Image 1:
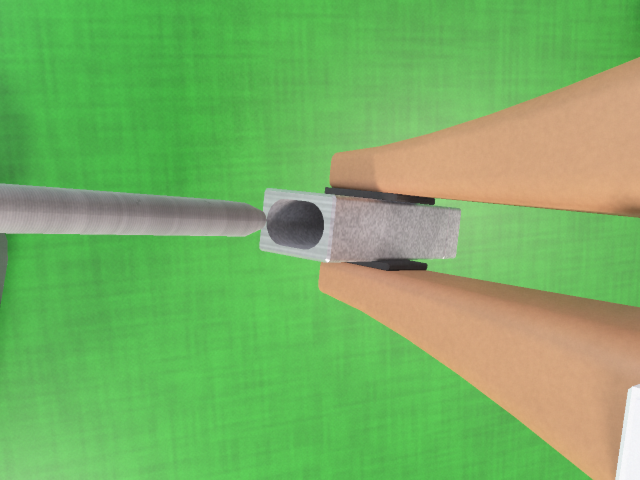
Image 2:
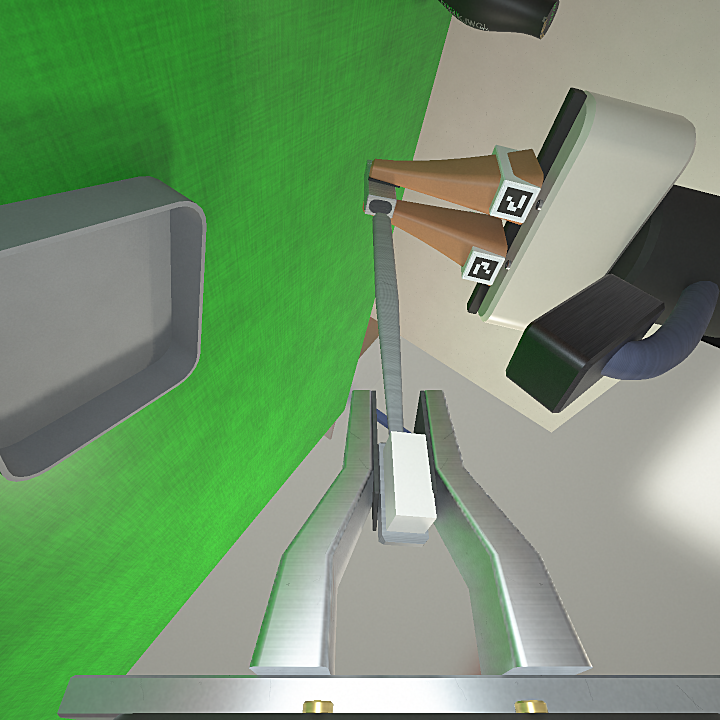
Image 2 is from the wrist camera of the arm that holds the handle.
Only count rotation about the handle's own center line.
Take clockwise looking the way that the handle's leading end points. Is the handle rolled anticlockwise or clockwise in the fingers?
clockwise

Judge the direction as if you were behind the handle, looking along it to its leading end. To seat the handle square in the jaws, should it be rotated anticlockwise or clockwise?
anticlockwise

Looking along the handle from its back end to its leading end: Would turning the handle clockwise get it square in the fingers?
no

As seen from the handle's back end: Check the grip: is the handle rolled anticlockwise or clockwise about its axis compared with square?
clockwise

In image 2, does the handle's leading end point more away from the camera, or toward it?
away
